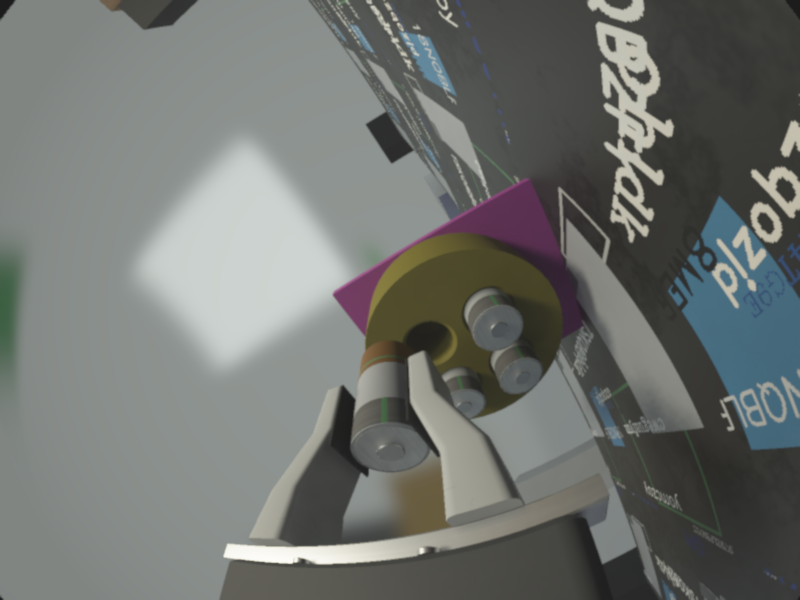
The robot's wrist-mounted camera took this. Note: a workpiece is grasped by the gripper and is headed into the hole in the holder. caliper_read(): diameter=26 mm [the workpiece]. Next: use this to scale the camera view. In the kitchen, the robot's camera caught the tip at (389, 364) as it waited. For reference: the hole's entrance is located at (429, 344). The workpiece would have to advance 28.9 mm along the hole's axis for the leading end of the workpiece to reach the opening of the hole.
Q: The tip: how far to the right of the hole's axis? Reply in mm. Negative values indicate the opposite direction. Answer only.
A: -20.7
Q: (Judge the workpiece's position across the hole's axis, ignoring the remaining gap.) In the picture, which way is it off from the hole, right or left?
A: left
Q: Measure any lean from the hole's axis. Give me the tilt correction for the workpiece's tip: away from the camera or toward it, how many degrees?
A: Toward the camera, 2°
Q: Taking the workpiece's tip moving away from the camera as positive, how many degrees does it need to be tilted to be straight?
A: -2°
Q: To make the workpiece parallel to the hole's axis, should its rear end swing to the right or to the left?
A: left
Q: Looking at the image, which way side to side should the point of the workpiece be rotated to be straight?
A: Right
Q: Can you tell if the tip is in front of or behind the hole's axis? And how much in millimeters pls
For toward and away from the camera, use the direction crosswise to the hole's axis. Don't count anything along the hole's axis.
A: in front, 9.9 mm
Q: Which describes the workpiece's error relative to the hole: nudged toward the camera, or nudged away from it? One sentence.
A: It's nudged toward the camera.
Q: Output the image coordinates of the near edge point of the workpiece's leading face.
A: (386, 339)
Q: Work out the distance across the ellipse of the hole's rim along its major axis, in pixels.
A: 48 px
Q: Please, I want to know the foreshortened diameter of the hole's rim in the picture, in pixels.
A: 40 px
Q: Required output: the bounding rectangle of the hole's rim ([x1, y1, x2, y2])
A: [405, 323, 453, 363]
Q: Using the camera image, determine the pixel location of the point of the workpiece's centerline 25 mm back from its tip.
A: (390, 400)
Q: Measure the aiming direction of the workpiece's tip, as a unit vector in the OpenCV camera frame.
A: [-0.04, -0.40, 0.91]
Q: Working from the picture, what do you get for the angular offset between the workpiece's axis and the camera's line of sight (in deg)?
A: 34°
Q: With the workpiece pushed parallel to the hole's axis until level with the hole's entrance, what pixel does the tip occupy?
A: (390, 331)
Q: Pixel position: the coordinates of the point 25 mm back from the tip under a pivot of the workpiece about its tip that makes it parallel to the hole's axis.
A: (388, 403)
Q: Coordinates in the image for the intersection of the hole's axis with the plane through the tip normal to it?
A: (435, 378)
